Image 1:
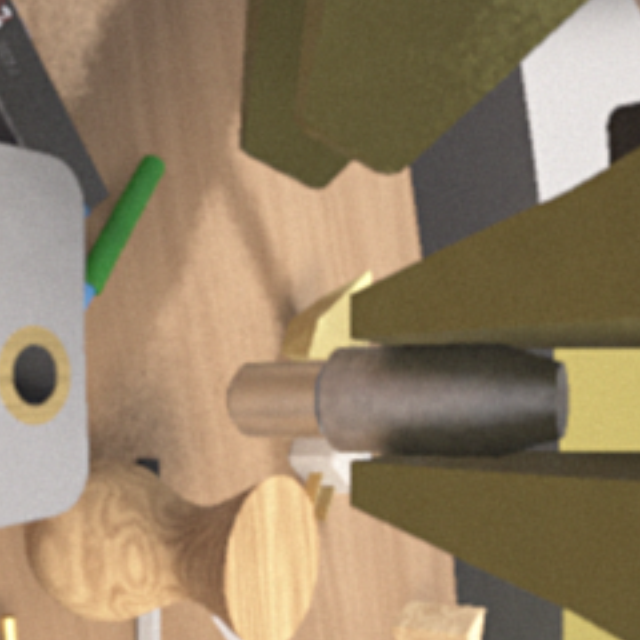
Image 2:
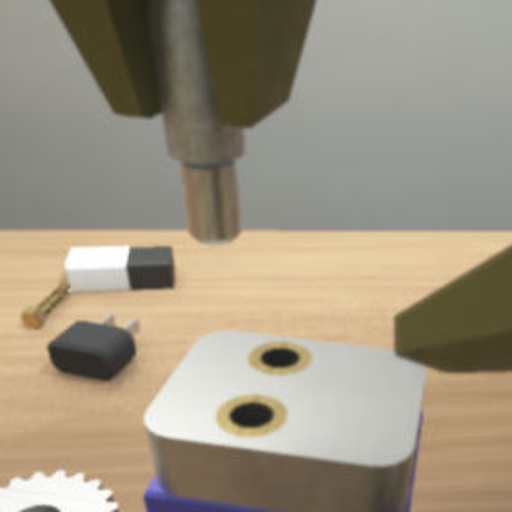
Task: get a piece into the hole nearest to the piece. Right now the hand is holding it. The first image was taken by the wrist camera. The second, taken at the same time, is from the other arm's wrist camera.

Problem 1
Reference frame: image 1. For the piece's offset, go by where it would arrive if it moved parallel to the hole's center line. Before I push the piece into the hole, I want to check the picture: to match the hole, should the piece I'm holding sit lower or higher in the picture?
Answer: higher
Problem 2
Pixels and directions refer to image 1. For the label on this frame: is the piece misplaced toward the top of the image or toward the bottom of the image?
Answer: Bottom
